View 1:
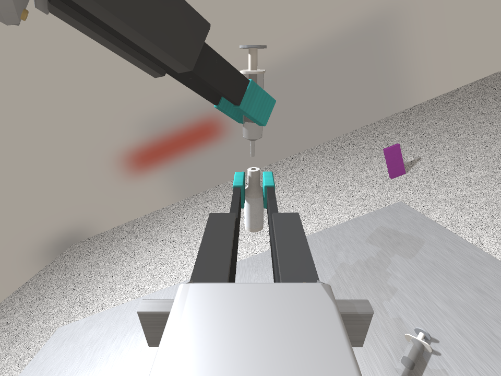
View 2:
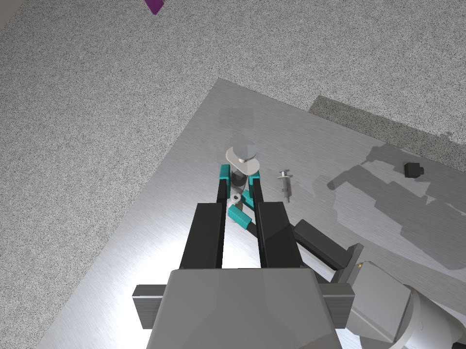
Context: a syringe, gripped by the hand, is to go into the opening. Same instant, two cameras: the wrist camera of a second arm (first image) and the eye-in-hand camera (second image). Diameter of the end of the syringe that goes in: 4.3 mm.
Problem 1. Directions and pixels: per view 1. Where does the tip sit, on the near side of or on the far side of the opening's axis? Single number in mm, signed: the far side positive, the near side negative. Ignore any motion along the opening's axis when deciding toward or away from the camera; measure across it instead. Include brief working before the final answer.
View 1: tip at (252, 156), opening at (253, 169)
View 2: tip at (235, 193), opening at (236, 197)
Let g be the gap along the axis, d the offset away from view 1's camera, and s the offset to the right in view 1
s ≈ -1.1 mm
In view 1 it looks 10.6 mm out along the axis: 0.94 g + 0.34 d = 10.6
In view 2 it looks -0.8 mm across the axis (right is positive): -0.82 d + 0.57 s = -0.8
Solving: g = 11.2 mm, d = 0.2 mm
Answer: +0.2
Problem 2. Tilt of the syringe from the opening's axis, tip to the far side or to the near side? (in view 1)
far side
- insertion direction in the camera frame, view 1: [0.01, 0.91, 0.41]
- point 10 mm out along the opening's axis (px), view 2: (236, 193)
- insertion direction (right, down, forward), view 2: [-0.02, 0.52, 0.85]
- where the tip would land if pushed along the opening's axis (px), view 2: (235, 197)
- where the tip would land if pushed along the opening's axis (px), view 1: (252, 168)
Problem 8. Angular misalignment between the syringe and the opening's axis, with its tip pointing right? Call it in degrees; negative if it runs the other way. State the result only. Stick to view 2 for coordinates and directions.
-3
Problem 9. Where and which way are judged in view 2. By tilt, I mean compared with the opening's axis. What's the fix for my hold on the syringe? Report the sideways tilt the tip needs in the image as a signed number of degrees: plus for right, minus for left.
3°
